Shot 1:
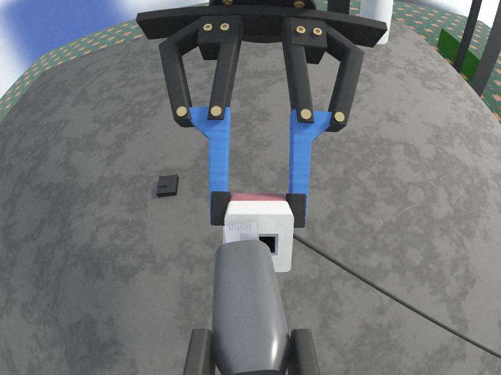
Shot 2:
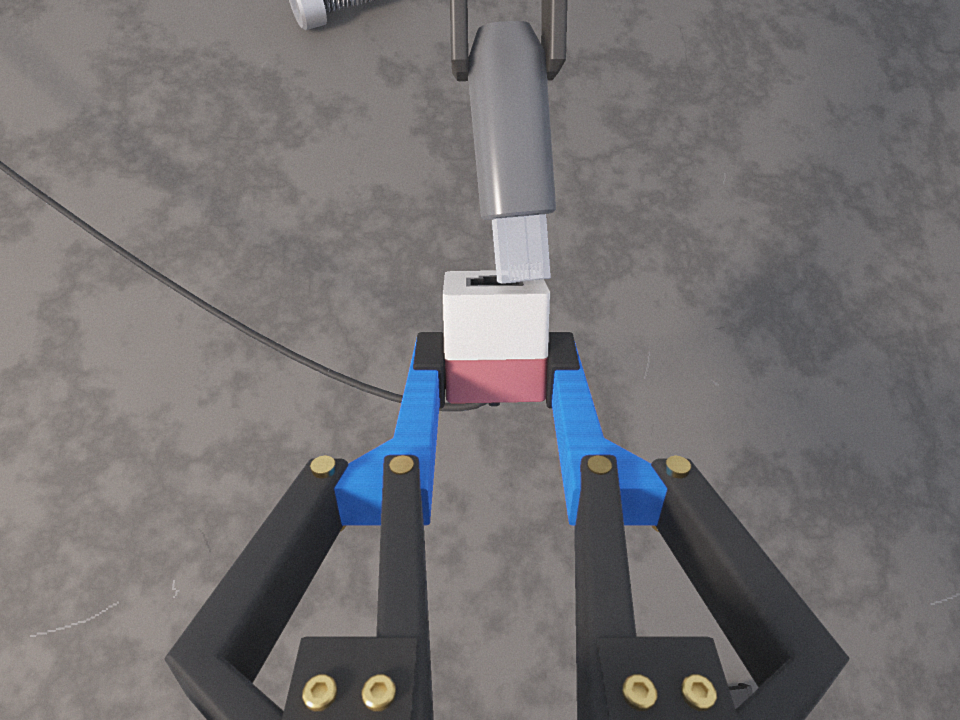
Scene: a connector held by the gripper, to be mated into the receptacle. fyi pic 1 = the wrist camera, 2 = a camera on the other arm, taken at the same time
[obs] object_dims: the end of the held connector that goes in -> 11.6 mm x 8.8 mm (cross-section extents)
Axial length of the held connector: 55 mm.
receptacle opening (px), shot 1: [259, 244]
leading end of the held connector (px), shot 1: [240, 230]
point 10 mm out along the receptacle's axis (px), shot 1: [259, 258]
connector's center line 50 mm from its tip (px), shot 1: [252, 358]
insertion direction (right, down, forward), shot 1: [0.00, -0.26, 0.97]
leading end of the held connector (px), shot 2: [523, 280]
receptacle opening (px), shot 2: [494, 281]
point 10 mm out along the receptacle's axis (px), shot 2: [494, 241]
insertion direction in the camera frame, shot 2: [0.01, 0.93, 0.37]
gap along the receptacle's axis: 1.8 mm
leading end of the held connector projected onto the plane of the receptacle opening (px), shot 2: [523, 288]
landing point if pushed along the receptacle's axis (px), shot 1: [240, 228]
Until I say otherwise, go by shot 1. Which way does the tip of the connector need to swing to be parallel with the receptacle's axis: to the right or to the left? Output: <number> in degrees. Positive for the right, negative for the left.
+5
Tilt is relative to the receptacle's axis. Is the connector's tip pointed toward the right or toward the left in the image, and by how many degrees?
Toward the left, 5°
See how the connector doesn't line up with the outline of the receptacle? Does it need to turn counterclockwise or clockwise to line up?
clockwise
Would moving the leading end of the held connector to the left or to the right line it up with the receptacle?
right
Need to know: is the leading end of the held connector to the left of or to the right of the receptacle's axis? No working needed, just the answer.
left
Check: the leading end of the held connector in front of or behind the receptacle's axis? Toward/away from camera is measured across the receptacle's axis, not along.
in front
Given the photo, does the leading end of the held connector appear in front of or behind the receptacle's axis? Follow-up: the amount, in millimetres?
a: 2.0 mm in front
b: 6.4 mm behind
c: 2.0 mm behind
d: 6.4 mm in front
d
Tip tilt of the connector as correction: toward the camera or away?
As correction, the tip should be tilted 11° away from the camera.
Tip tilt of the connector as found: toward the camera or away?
As found, the tip is tilted 11° toward the camera.
